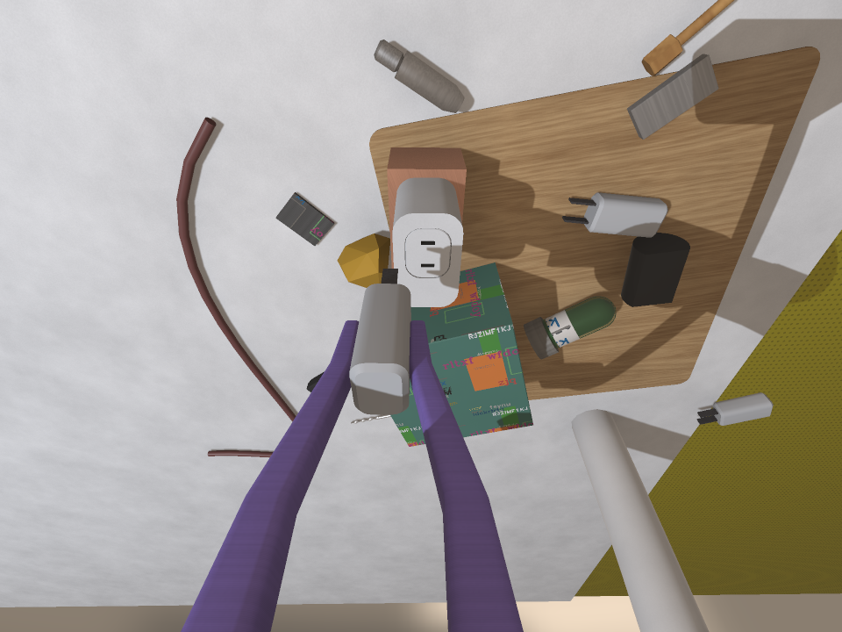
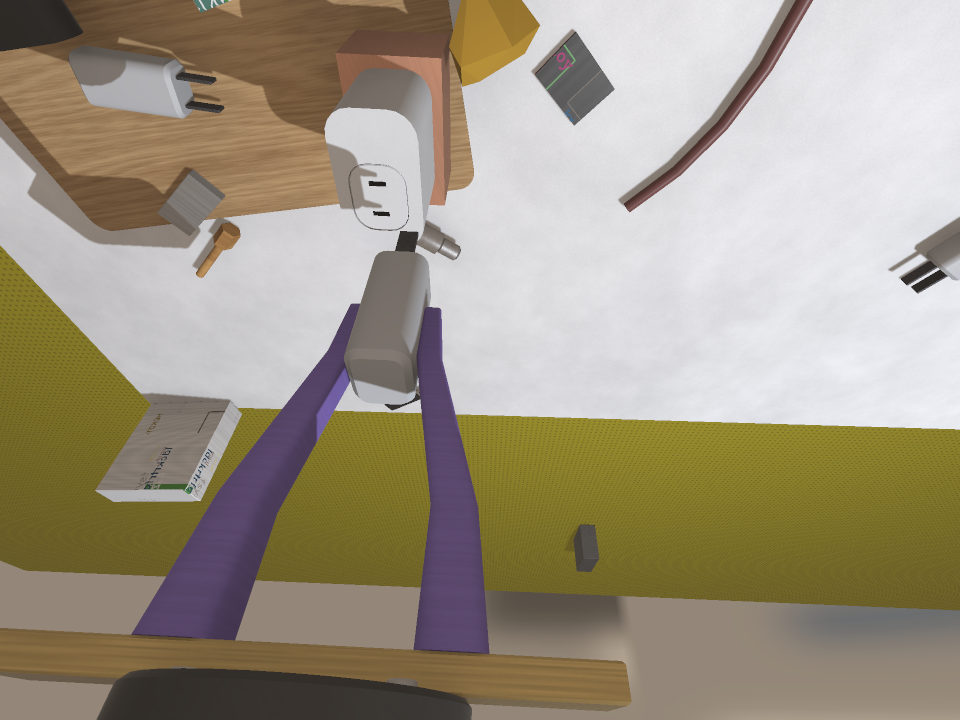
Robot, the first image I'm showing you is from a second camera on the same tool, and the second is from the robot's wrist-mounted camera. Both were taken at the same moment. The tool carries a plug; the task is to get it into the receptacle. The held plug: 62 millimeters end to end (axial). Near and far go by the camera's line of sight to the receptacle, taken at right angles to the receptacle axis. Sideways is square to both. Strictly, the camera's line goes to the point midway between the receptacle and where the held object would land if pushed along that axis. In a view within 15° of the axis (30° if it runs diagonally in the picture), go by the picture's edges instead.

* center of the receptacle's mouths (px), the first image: (427, 254)
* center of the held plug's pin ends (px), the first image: (391, 282)
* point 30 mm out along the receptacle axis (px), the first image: (429, 290)
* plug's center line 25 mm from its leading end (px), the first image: (387, 318)
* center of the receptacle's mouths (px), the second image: (379, 199)
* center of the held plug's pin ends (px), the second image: (411, 247)
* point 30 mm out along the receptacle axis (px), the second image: (363, 241)
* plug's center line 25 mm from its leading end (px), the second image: (400, 293)
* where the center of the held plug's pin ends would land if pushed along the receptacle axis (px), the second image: (420, 207)
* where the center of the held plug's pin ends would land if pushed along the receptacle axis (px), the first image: (394, 249)
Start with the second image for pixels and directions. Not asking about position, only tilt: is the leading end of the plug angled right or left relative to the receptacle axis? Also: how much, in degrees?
0 deg
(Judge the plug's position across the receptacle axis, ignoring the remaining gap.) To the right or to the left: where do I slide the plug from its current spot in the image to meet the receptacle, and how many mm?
To the left, 16.3 mm
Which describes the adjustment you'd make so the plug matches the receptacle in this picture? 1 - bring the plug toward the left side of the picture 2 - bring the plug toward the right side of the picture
1
